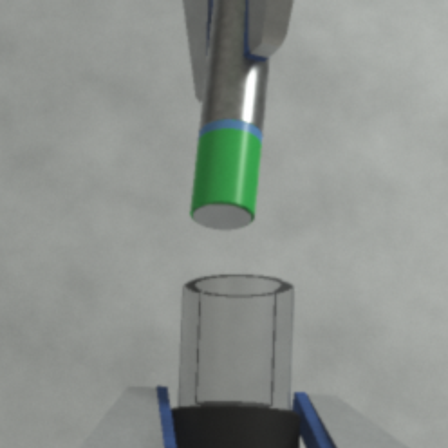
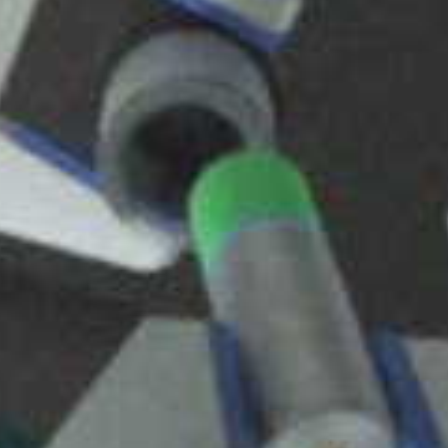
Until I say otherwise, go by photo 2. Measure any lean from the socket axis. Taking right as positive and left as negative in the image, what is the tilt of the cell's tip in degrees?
-5°
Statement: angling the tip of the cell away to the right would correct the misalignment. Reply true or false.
true
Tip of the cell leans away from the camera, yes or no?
No
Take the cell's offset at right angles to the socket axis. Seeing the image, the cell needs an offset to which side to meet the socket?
The left
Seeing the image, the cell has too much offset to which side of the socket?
The right
